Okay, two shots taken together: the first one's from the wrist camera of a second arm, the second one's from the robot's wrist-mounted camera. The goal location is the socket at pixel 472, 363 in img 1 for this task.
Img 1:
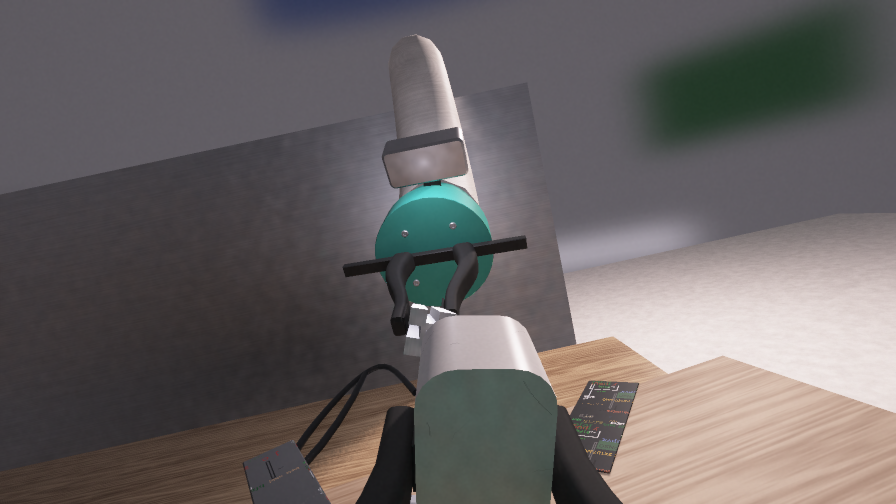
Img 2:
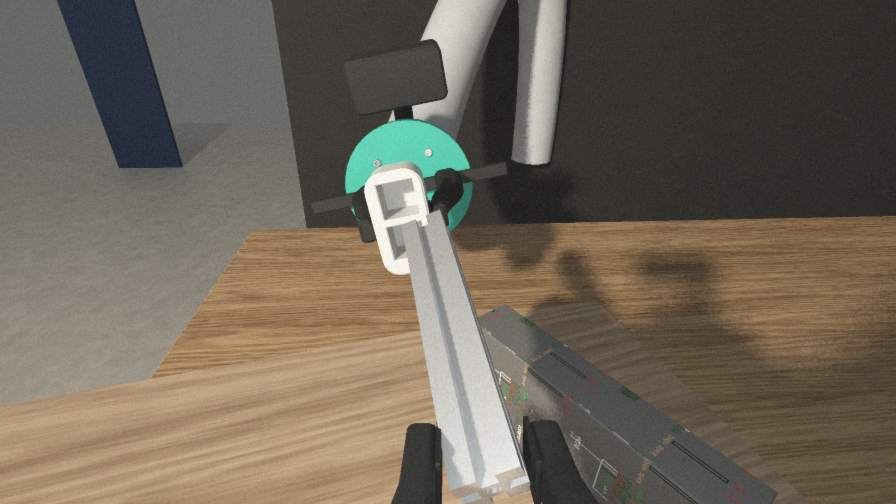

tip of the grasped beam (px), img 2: (427, 232)
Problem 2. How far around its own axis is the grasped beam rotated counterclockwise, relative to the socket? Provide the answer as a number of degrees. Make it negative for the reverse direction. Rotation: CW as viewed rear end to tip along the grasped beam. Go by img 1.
10
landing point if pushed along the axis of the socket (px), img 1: (425, 391)
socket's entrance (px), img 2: (398, 200)
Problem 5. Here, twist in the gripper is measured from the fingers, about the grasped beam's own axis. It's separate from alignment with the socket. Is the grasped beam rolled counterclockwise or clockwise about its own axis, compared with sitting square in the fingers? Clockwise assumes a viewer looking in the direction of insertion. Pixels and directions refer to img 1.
counterclockwise
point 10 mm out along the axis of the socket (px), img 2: (396, 205)
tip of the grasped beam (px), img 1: (430, 334)
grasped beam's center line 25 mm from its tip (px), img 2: (439, 277)
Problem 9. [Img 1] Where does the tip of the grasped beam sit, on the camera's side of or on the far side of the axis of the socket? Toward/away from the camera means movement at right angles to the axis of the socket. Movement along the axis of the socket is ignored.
far side
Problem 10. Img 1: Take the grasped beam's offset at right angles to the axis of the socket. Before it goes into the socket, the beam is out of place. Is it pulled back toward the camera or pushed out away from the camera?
Pushed out
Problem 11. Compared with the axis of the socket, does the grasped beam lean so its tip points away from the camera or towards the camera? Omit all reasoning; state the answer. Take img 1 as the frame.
towards
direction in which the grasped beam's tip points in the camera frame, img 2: [-0.19, -0.64, 0.75]
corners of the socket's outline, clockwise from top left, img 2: (375, 185), (411, 178), (419, 213), (384, 221)
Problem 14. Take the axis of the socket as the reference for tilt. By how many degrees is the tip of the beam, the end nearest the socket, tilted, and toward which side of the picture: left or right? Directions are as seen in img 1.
4° to the right
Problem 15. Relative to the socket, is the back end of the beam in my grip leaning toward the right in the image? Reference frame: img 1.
No
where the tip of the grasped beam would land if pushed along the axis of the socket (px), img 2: (426, 211)
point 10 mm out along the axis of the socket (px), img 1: (470, 344)
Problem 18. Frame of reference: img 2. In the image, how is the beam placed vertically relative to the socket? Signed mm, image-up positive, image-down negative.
-5.2 mm
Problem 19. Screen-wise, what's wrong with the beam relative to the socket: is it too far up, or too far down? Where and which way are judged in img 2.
It's too far down on the screen.
